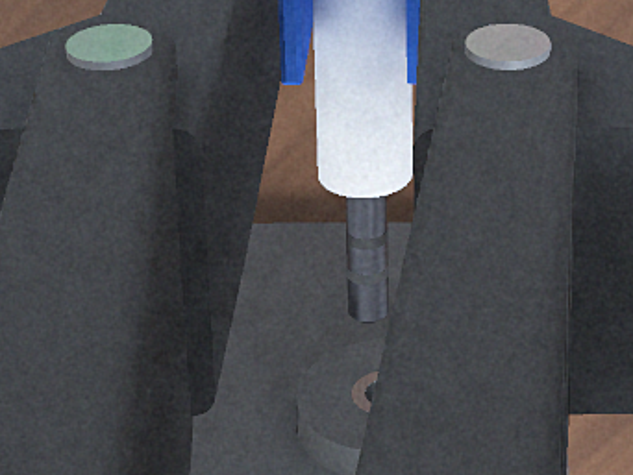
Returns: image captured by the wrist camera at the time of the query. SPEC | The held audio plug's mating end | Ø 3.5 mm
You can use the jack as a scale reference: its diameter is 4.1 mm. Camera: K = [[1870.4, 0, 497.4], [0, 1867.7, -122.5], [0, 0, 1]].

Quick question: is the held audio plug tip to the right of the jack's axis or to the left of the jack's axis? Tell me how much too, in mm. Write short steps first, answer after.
Tip at (368,315), jack at (388,392)
Gap along the axis ≈ 8.4 mm
Pushed straight in, it lands at (370,396)
Its miss has a component of 17.9 px left
Scale that way ≈ 11.41 px/mm
Offset = 17.9 / 11.41 = 1.6 mm
Answer: left, 1.6 mm
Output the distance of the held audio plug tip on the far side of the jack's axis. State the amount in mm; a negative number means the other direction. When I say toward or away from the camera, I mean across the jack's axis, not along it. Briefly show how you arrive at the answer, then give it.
Tip at (368,315), jack at (388,392)
Gap along the axis ≈ 8.4 mm
Pushed straight in, it lands at (370,396)
Its miss has a component of 3.1 px to the near side
Scale that way ≈ 7.05 px/mm
Offset = 3.1 / 7.05 = 0.4 mm
Answer: -0.4
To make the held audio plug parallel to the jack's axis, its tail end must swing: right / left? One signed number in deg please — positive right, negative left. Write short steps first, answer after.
Tip at (368,315)
20 mm back along its center line: (364,109)
If it were straight, that would be at (364,109)
The difference has a component of 0.0 px right
At about 12.2 px/mm, that's 0.0 / 12.2 = 0.0 mm
Its tail end leans asin(0.0 / 20) = 0° that way
Answer: 0
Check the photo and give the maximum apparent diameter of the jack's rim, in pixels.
46 px
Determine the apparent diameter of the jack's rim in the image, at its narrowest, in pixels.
28 px
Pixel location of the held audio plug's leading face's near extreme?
(368,323)
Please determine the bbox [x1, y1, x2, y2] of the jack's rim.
[364, 378, 411, 407]
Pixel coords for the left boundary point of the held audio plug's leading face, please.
(354,315)
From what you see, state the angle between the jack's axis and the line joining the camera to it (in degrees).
53°
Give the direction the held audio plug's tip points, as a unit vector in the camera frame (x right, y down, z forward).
[-0.01, 0.93, 0.36]
